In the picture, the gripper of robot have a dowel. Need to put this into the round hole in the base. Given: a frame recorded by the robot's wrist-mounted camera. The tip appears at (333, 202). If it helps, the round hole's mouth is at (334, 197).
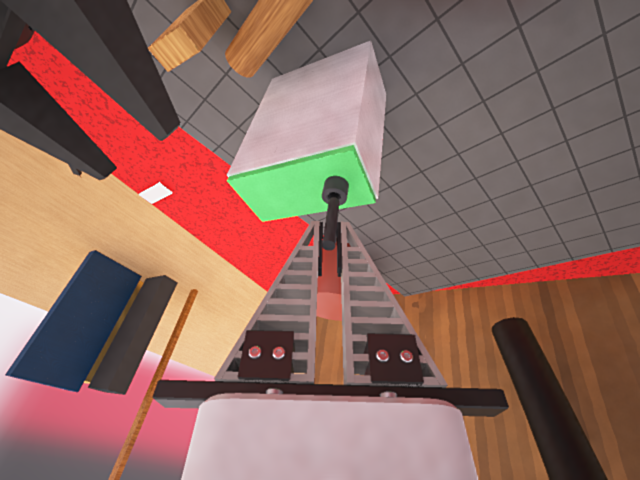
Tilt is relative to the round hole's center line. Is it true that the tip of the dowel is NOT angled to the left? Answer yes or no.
no
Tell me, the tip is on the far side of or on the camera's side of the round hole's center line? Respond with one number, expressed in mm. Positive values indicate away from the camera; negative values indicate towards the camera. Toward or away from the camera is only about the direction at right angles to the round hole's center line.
-2
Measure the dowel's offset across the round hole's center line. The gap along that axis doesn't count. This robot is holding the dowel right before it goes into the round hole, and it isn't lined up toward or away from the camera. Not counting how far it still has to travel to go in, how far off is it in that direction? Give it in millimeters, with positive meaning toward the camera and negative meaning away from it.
+2 mm
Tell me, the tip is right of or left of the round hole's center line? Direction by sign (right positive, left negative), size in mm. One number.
0
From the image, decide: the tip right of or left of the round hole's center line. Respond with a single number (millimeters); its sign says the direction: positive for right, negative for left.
0
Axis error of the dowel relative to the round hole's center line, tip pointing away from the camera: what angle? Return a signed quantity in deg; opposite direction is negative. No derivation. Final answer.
15
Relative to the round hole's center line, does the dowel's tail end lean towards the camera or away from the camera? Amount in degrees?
Towards, 15 degrees
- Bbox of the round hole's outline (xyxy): [327, 192, 340, 201]
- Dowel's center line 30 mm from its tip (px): (329, 237)
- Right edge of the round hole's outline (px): (340, 198)
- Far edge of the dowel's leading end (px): (333, 206)
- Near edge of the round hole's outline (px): (335, 193)
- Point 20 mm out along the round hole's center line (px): (329, 225)
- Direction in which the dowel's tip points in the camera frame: [0.10, -0.65, 0.75]
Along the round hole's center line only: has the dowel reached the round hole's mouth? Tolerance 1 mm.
No
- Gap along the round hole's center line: 5 mm
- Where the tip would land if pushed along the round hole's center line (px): (335, 195)
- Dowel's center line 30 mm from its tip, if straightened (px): (325, 247)
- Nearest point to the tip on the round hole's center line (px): (332, 204)
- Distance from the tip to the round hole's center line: 2 mm
